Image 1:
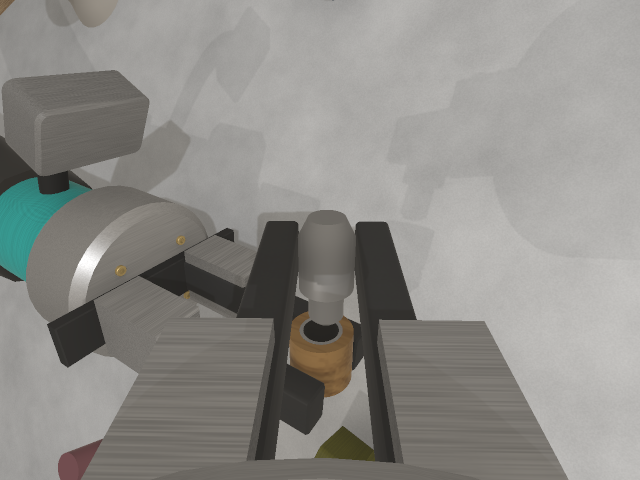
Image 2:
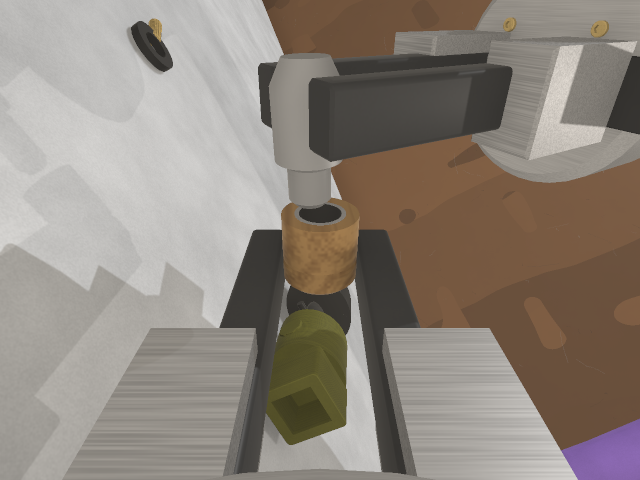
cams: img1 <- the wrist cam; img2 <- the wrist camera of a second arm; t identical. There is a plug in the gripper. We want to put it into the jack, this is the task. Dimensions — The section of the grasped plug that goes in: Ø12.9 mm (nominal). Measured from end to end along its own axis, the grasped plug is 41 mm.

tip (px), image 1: [325, 317]
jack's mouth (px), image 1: [321, 329]
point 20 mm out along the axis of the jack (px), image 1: [321, 285]
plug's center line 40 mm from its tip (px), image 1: [327, 219]
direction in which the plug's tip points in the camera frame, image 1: [0.00, 0.90, 0.44]
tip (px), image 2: [310, 202]
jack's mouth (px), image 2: [320, 213]
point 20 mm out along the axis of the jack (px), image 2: [320, 150]
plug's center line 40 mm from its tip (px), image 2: [305, 60]
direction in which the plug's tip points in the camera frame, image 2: [0.02, 0.86, 0.52]
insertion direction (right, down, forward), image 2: [-0.01, 0.86, 0.51]
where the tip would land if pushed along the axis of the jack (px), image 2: [310, 212]
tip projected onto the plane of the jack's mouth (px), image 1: [325, 325]

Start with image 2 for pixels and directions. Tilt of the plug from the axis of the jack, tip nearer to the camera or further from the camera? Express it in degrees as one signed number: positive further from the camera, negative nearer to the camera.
0.6

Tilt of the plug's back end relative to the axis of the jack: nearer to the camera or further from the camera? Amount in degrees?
nearer, 0.6 degrees

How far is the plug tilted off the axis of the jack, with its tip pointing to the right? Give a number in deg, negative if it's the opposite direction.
1.4

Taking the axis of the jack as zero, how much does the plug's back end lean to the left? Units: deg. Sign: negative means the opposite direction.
1.4

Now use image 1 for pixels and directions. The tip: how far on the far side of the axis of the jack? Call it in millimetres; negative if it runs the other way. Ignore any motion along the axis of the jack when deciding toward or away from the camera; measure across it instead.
3
